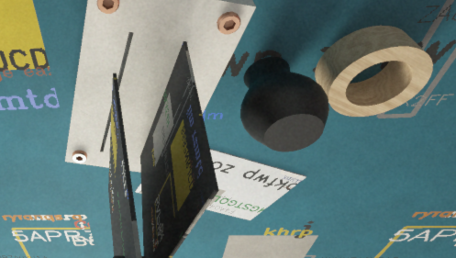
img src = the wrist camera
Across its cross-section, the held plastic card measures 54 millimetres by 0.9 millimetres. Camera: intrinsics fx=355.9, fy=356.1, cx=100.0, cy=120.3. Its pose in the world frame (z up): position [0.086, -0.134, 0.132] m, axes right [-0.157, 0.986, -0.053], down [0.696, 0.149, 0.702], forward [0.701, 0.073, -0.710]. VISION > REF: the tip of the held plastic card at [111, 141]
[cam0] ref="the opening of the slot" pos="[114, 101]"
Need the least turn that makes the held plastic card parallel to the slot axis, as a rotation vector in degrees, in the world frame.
[7, -2, 0]
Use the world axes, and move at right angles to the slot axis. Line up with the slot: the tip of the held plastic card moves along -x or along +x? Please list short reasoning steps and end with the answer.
Move right ≈ 0.3 mm, along [-0.15, 0.99, 0.00]
Move farther from the camera ≈ 1.2 mm, along [0.99, 0.15, 0.00]
x: 0.3 × -0.15 + 1.2 × 0.99 = 1.1 mm
=> +x
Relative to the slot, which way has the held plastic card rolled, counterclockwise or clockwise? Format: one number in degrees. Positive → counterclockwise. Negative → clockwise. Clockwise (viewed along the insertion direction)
9
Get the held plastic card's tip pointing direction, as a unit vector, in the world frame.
[-0.04, -0.12, -0.99]
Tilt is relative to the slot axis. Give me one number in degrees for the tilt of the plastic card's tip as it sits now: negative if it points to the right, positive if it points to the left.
+6°
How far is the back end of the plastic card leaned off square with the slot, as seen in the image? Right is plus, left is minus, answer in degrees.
6°
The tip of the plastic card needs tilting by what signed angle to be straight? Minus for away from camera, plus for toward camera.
-3°
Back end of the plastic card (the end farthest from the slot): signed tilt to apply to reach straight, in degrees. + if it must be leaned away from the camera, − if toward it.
-3°
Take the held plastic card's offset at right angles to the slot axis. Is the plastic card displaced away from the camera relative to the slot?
No
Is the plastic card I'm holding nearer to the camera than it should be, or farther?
It's nearer than it should be.
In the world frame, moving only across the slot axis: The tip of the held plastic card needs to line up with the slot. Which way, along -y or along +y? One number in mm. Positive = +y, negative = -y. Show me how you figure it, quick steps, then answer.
Move right ≈ 0.3 mm, along [-0.15, 0.99, 0.00]
Move farther from the camera ≈ 1.2 mm, along [0.99, 0.15, 0.00]
y: 0.3 × 0.99 + 1.2 × 0.15 = 0.5 mm
=> 0.5
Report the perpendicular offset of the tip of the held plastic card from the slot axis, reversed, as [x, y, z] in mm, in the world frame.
[1.1, 0.5, 0.0]
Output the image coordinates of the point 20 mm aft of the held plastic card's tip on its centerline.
[117, 201]
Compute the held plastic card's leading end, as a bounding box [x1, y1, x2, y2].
[108, 76, 116, 187]
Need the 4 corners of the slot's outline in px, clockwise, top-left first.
[128, 34], [132, 35], [103, 150], [100, 150]
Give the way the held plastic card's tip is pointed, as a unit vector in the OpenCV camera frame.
[-0.06, -0.74, 0.67]
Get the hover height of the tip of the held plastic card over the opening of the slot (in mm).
19.6
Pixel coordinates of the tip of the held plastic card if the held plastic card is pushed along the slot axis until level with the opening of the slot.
[113, 98]
